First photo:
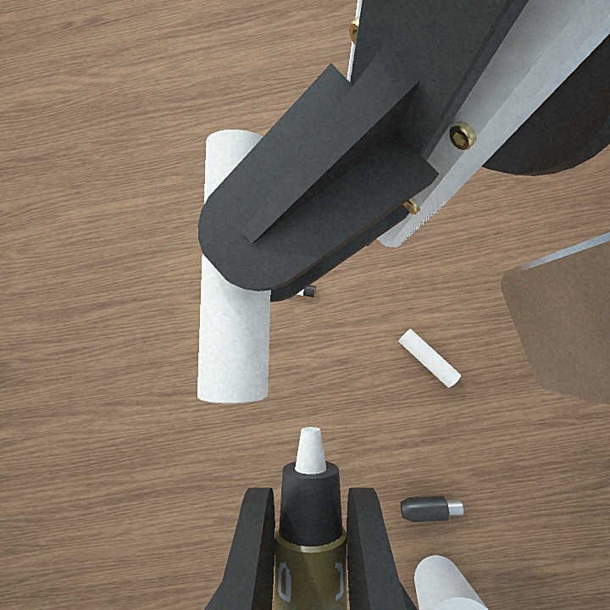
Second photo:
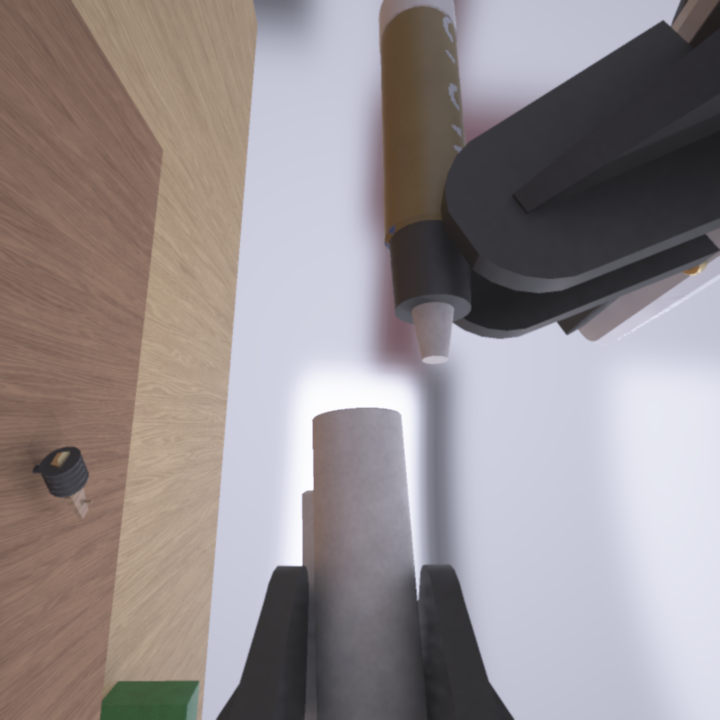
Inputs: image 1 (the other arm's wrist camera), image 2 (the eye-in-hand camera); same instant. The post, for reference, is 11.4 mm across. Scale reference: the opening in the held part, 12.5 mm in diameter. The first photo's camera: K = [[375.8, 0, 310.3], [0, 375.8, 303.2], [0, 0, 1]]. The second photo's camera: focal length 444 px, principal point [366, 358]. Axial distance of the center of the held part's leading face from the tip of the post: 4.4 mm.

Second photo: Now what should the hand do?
Swing the held part's rear end 3° to the left, pivoting on its leading end. Shift the held part 1.2 cm to the right and 1.6 cm nearer to the camera. Then slide it straight on.
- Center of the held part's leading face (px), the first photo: [233, 396]
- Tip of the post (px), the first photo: [310, 429]
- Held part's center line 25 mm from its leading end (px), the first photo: [236, 279]
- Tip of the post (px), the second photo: [435, 359]
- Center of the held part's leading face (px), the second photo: [356, 416]
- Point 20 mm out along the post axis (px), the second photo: [444, 523]
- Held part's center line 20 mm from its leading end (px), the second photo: [363, 550]
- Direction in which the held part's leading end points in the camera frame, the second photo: [-0.06, -0.94, 0.33]
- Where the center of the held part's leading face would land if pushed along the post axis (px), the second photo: [356, 390]
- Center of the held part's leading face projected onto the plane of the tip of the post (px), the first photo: [232, 417]
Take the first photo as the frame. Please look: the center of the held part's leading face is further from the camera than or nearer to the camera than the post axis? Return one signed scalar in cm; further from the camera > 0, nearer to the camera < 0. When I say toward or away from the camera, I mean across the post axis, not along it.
+1.2
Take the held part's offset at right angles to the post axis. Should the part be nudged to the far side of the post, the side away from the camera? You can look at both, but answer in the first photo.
No
